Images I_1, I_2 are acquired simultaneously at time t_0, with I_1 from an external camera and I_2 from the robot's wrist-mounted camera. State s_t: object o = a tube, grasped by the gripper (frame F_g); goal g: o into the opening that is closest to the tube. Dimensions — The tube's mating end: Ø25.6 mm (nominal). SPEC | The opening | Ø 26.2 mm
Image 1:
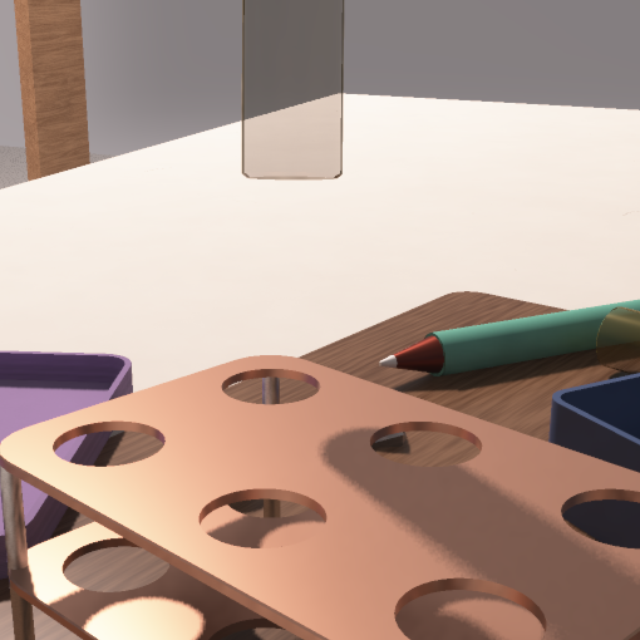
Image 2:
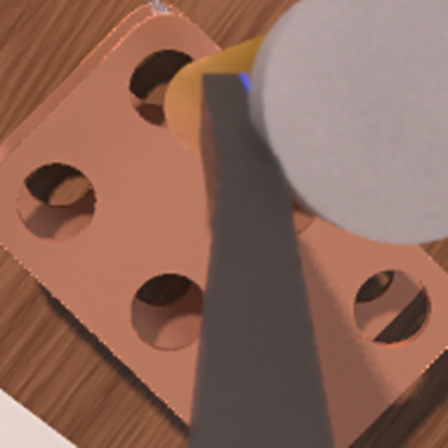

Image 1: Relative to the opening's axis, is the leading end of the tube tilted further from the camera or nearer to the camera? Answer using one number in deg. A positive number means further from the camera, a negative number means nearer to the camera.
-13

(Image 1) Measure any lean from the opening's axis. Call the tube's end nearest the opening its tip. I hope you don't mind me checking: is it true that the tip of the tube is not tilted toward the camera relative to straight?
No

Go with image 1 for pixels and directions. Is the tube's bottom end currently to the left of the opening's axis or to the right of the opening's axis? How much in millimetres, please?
right, 5.7 mm

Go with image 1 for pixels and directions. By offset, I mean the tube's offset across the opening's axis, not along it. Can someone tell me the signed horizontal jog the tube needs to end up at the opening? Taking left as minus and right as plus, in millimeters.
-5.7 mm

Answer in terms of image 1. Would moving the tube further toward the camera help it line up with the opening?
Yes

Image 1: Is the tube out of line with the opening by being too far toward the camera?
No

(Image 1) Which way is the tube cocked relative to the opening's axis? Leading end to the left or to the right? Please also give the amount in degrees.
left, 1 degree

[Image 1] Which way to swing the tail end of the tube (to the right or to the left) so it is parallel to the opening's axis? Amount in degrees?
left, 1 degree
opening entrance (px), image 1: (270, 385)
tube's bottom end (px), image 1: (292, 178)
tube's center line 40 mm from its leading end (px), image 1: (293, 16)
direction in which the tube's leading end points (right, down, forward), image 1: [-0.01, 0.99, 0.11]
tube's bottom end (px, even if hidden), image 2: (211, 107)
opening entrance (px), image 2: (168, 89)
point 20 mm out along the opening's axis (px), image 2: (175, 102)
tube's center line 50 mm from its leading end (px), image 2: (250, 106)
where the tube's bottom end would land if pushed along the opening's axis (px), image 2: (185, 69)
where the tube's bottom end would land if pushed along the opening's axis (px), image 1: (292, 377)
